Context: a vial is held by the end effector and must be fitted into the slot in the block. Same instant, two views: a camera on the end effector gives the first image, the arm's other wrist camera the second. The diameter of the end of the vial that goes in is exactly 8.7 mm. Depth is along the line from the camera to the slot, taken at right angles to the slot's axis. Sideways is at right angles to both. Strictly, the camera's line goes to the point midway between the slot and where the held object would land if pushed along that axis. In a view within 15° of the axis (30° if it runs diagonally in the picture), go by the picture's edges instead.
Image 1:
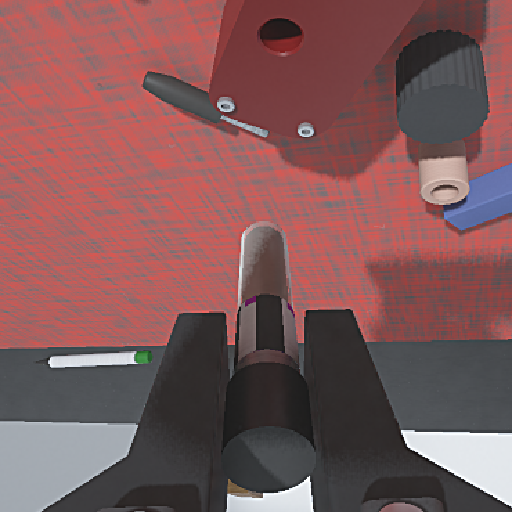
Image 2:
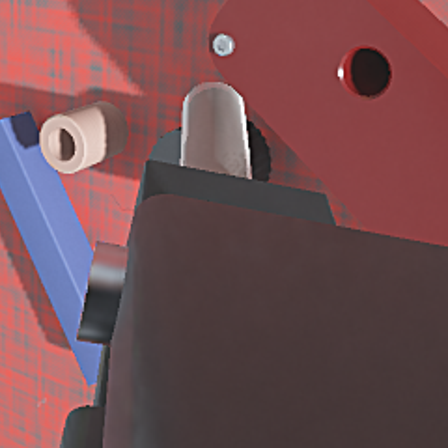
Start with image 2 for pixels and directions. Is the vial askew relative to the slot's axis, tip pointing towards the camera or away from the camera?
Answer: Away
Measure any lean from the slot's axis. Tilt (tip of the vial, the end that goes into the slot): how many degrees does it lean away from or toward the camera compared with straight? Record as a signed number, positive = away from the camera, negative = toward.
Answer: 20°
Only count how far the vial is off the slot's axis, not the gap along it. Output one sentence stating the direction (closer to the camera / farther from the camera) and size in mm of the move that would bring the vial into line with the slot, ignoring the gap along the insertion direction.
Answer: Move it 5.1 mm closer to the camera.
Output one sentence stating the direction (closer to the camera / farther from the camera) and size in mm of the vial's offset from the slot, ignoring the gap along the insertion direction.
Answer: The vial is 5.1 mm farther from the camera.
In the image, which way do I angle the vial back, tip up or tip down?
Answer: Tip down
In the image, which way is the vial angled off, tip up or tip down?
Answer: Tip up
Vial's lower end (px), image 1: (264, 239)
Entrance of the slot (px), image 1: (280, 37)
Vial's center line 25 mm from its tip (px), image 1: (265, 316)
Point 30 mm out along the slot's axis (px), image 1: (269, 146)
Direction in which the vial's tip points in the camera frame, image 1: [-0.03, -0.46, 0.89]
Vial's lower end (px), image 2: (213, 106)
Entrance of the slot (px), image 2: (364, 73)
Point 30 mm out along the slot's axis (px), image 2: (303, 103)
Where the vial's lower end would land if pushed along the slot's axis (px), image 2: (331, 59)
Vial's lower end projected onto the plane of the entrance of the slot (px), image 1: (281, 62)
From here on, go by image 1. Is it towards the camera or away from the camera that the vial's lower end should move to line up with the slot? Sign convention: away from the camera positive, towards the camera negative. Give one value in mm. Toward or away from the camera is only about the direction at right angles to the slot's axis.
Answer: -7.1
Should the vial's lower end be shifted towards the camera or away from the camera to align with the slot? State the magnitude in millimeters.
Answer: 7.1 mm towards
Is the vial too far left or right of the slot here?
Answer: right
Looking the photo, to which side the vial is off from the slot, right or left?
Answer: Right
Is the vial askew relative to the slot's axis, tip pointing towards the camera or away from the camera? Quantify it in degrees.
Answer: 34 deg away
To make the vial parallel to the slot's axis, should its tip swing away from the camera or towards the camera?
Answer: Towards
